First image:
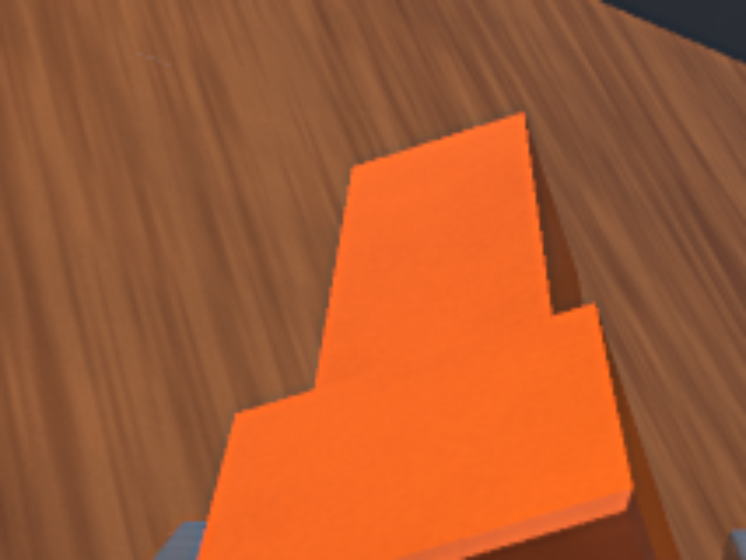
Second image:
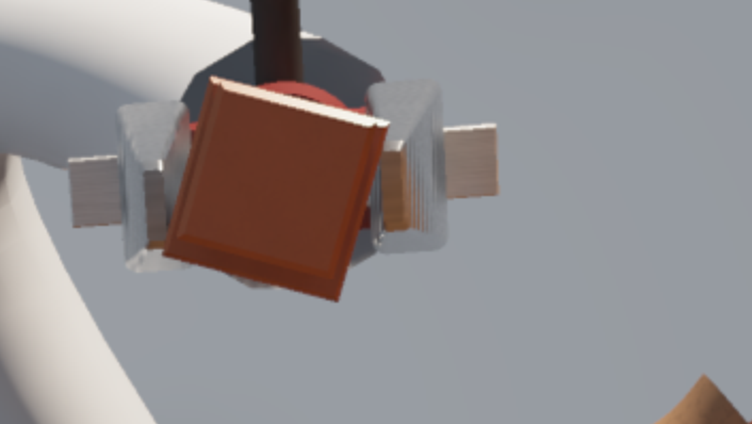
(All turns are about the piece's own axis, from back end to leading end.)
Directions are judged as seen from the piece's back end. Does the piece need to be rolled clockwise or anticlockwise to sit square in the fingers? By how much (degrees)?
clockwise, 19.0°

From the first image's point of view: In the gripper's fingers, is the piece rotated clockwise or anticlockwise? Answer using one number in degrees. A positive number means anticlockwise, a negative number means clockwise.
19.0

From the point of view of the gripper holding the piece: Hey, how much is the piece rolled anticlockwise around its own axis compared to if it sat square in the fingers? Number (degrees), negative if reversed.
19.0

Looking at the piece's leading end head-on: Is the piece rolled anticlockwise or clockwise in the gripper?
clockwise

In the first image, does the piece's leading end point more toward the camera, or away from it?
away
